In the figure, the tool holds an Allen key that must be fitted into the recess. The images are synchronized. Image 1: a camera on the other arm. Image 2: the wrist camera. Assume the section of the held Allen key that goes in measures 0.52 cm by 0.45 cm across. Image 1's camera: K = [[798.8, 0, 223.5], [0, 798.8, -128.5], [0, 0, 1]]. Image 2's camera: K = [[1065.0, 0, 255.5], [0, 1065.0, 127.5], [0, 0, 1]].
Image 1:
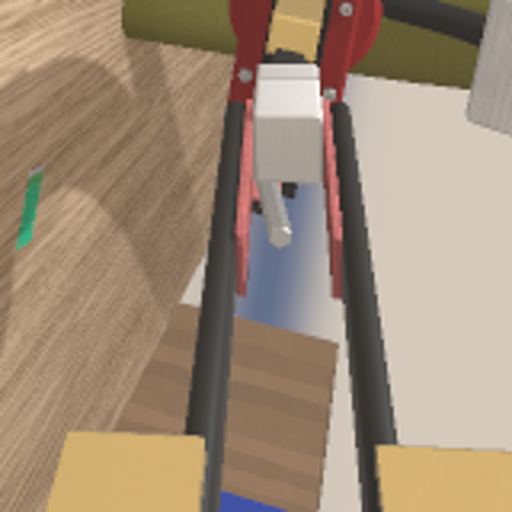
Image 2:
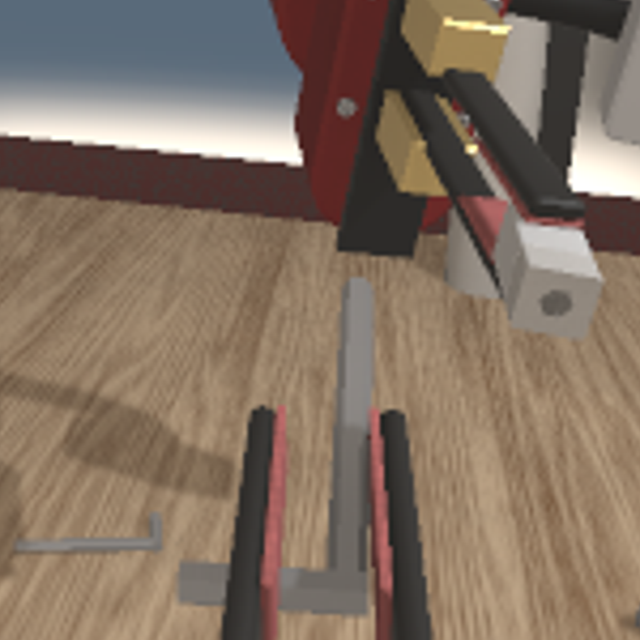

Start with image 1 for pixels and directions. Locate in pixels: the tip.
[280, 237]
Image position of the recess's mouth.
[287, 94]
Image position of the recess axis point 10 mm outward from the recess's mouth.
[287, 76]
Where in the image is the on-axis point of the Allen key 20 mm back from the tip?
[269, 189]
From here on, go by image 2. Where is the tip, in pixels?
[357, 287]
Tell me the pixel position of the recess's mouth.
[556, 303]
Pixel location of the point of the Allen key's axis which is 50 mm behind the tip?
[348, 548]
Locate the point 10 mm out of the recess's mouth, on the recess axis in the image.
[567, 337]
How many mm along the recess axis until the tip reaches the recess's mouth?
4.0 mm
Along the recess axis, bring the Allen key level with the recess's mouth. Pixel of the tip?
[357, 275]
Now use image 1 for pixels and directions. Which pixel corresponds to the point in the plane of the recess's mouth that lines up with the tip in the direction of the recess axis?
[280, 249]
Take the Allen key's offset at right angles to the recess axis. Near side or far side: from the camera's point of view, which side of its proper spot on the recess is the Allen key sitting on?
Far side
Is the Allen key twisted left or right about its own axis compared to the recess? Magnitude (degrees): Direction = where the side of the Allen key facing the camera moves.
Hard to tell from this view: somewhere between 2.0 deg left and 28.0 deg right. I'd look again from closer, or from another side.
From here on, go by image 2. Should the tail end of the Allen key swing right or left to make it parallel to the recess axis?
right
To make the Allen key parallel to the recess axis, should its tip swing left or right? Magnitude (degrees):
left, 3.1 deg
